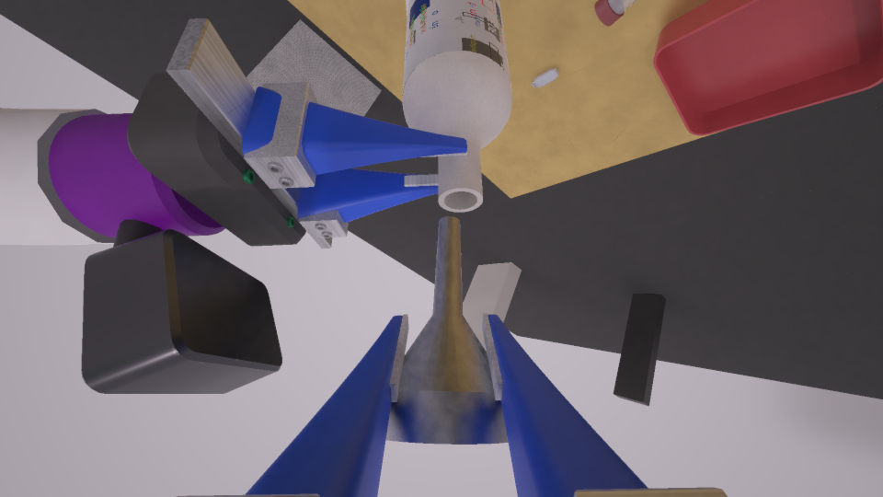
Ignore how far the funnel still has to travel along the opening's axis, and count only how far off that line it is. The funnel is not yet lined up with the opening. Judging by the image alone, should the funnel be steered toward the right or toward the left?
Toward the right
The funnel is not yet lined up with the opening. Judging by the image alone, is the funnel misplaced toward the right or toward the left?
Toward the left
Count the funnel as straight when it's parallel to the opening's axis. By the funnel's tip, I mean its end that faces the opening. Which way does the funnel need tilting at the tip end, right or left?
Left
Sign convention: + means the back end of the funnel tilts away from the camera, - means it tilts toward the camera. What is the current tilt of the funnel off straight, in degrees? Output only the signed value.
-2
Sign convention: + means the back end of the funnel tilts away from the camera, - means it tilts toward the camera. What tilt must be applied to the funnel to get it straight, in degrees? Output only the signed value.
+2
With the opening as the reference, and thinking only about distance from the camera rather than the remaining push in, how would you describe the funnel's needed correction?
Further from the camera
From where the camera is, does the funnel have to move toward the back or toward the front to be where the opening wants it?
back
